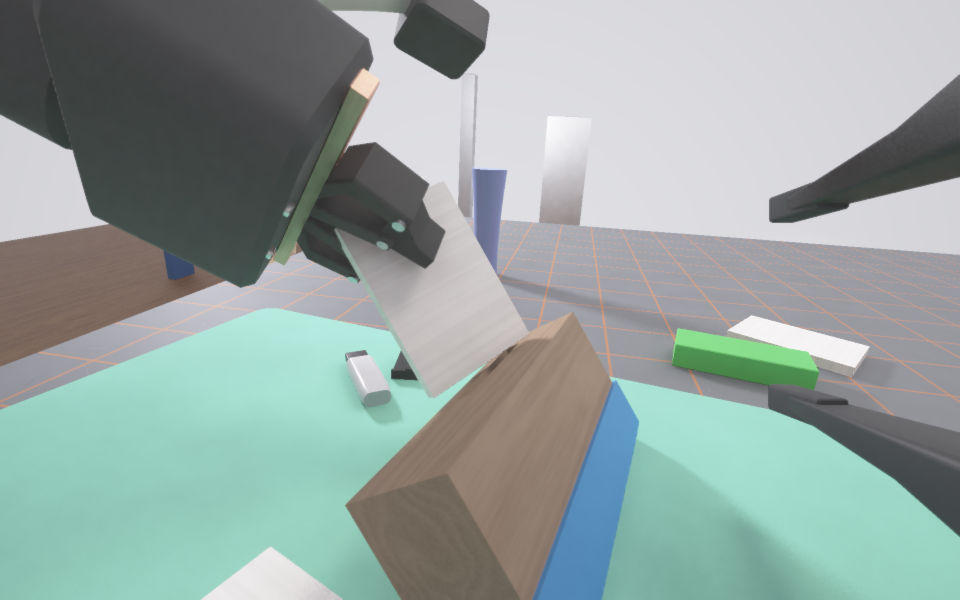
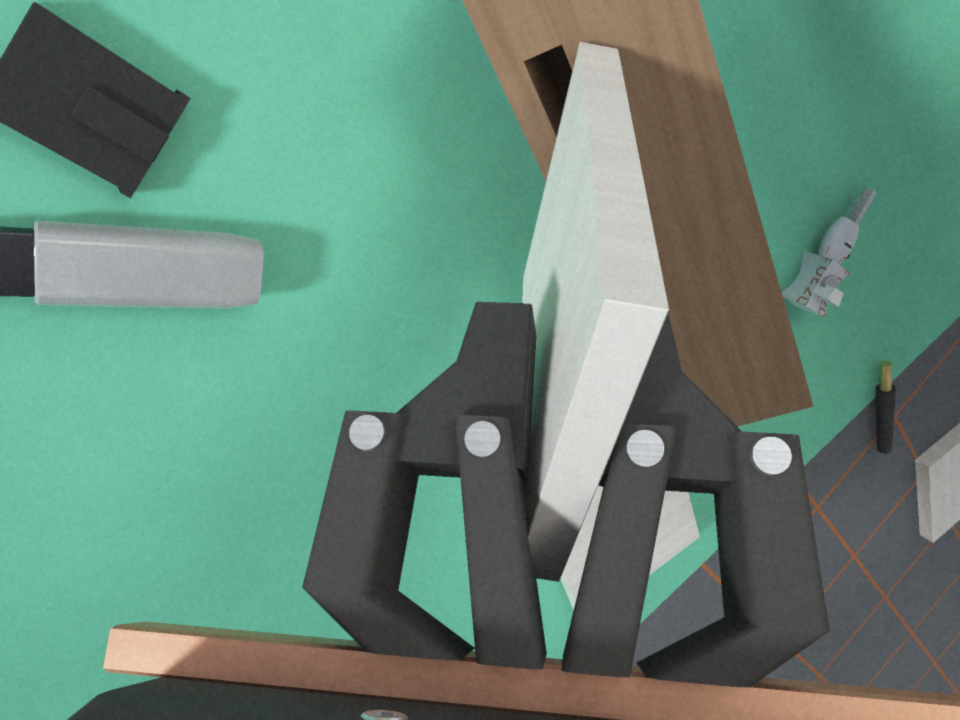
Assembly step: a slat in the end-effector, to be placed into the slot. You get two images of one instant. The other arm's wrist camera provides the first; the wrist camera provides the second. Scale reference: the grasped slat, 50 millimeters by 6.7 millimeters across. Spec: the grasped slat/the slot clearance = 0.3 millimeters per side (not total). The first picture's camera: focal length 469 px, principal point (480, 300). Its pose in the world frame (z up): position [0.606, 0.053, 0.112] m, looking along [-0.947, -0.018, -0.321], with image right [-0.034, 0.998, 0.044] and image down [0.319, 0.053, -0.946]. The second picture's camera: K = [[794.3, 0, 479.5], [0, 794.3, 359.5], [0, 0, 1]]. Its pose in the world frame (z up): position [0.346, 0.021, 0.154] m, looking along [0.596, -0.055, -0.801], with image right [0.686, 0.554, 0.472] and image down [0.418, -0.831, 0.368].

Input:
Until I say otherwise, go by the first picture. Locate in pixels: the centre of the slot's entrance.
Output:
(490, 369)
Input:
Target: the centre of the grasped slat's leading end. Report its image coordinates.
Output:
(481, 364)
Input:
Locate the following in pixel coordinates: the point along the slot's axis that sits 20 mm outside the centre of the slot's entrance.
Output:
(465, 325)
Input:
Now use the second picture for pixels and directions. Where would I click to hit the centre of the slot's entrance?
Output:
(592, 172)
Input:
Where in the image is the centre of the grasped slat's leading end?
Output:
(565, 174)
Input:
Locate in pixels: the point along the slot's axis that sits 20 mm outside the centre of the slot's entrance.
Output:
(597, 226)
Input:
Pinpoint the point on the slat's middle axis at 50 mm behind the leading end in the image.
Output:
(572, 340)
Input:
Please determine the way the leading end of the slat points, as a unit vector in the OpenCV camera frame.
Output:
[0.06, -0.66, 0.75]
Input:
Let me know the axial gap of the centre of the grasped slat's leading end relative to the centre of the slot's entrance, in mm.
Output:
2.5 mm
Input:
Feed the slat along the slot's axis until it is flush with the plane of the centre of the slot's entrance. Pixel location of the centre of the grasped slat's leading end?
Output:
(565, 168)
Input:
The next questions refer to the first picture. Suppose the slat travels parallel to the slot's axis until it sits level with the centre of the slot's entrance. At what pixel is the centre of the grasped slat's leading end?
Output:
(484, 369)
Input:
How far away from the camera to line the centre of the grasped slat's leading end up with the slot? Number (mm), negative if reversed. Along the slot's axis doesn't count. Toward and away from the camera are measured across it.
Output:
-4.8
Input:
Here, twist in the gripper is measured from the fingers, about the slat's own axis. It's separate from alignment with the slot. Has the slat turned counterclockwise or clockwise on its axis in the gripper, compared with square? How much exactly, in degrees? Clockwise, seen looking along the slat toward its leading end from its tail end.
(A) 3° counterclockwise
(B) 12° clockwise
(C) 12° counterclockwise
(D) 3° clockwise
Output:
B
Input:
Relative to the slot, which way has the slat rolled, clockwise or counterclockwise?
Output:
clockwise
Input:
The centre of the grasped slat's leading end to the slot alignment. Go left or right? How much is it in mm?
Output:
right, 2.3 mm
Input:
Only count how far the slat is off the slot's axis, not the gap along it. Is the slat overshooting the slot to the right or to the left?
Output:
left
